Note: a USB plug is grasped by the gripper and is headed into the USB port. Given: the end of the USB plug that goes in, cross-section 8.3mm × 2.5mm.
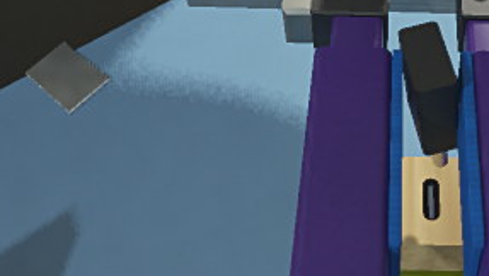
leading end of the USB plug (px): (435, 146)
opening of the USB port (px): (431, 199)
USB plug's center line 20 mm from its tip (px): (428, 74)
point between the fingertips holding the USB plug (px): (430, 73)
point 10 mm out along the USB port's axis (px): (434, 162)
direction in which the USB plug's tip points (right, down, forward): [0.08, 0.55, 0.83]
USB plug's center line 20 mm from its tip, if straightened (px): (444, 59)
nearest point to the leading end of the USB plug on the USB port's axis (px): (434, 164)
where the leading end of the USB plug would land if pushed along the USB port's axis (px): (432, 181)

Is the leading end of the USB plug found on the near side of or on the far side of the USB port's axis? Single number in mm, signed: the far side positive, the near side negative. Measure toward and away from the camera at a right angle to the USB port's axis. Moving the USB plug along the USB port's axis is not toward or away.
3.7

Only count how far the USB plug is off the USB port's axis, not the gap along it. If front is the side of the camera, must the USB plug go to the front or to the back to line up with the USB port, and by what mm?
To the front, 3.7 mm.

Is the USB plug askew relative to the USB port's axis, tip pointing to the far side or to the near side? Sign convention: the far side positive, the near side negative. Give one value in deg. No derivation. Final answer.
9

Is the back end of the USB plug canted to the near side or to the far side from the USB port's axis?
near side

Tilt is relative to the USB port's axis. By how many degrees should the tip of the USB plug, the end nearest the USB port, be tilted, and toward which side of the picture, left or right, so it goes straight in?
6° to the left

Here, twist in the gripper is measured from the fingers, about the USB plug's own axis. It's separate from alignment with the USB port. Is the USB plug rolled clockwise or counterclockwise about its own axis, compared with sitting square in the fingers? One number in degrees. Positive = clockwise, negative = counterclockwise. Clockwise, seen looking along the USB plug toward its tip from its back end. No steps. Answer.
-14

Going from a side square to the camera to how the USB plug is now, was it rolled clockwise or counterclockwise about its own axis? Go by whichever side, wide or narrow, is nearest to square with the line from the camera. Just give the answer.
counterclockwise

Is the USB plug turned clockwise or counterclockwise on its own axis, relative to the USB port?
counterclockwise
